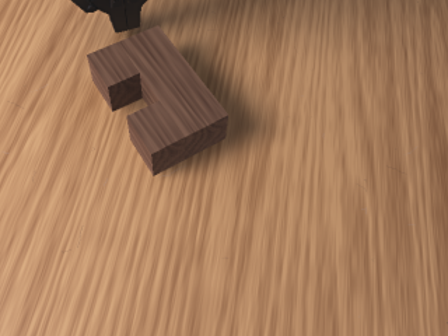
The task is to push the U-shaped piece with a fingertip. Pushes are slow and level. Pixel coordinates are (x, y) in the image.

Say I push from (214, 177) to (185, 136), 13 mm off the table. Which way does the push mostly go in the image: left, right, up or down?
up

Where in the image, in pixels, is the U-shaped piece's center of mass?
(158, 95)

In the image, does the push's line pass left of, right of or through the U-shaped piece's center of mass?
Through it

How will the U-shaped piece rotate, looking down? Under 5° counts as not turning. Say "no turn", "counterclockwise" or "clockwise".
no turn
